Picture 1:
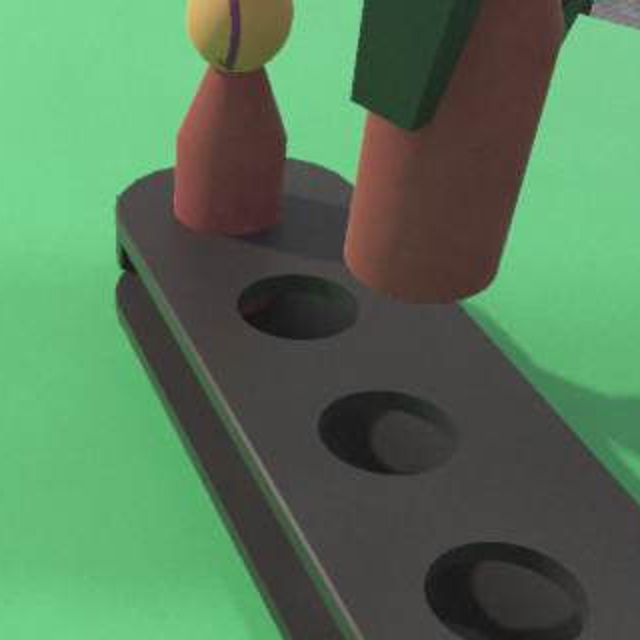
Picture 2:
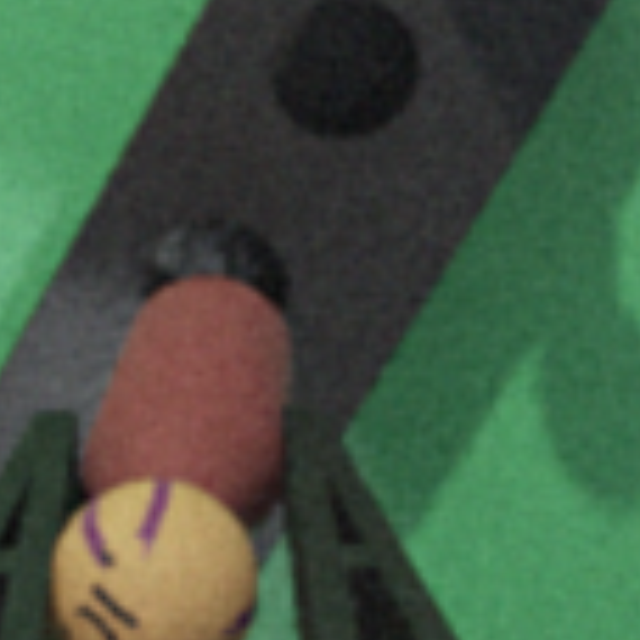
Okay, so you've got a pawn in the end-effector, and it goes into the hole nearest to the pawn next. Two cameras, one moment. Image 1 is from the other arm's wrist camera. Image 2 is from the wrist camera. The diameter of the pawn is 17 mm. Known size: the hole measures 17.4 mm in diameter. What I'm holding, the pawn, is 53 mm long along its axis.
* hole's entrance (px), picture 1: (387, 431)
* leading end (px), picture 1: (419, 261)
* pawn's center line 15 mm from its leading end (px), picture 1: (447, 138)
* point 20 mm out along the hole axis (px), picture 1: (414, 292)
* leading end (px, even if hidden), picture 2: (210, 354)
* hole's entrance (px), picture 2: (216, 290)
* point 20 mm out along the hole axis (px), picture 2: (211, 342)
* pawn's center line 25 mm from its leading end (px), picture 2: (184, 463)
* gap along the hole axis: 23.9 mm
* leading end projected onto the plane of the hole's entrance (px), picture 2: (216, 290)
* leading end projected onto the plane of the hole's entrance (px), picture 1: (387, 431)
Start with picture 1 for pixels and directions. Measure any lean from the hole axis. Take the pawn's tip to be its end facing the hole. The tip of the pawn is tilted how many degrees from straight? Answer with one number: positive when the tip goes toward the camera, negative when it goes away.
-5°
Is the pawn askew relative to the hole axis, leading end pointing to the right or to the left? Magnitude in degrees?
1° left
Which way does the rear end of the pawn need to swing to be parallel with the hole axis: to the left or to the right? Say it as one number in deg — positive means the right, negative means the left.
-1
